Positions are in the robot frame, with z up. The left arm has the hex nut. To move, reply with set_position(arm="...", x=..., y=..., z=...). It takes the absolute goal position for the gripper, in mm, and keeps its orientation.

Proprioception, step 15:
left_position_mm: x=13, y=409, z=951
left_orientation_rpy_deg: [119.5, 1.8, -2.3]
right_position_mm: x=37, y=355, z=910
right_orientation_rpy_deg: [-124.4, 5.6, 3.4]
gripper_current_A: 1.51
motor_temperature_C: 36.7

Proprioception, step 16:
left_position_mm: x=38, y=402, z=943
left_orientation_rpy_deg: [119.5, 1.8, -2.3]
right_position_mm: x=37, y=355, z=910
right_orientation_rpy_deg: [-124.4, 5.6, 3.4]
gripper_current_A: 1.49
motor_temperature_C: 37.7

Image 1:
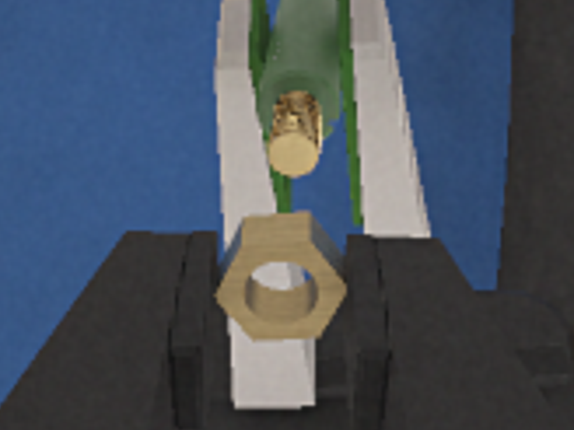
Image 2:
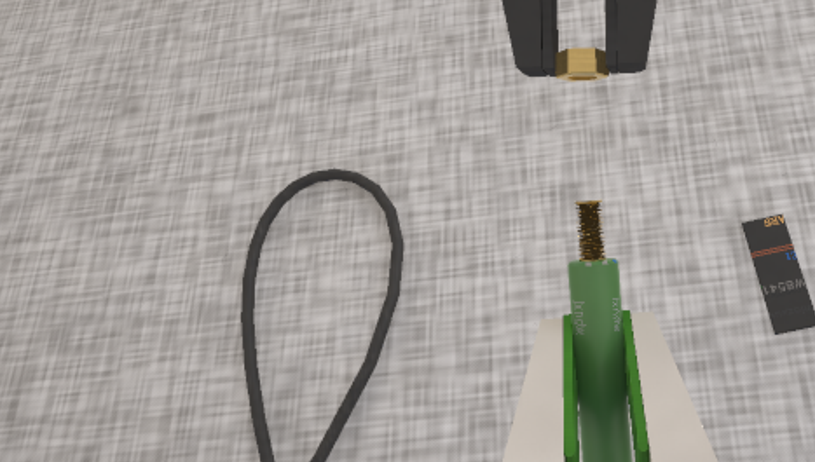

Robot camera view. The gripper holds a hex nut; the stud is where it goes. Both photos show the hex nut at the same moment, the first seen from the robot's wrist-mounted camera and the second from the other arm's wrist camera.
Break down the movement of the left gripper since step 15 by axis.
x=25, y=-7, z=-8

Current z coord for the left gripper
943 mm

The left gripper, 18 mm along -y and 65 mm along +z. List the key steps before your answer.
Now at x=38, y=402, z=943
Move by x=0, y=-18, z=65
x: 38 + 0 = 38
y: 402 - 18 = 384
z: 943 + 65 = 1008
Final answer: set_position(arm="left", x=38, y=384, z=1008)

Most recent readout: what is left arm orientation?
[119.5, 1.8, -2.3]
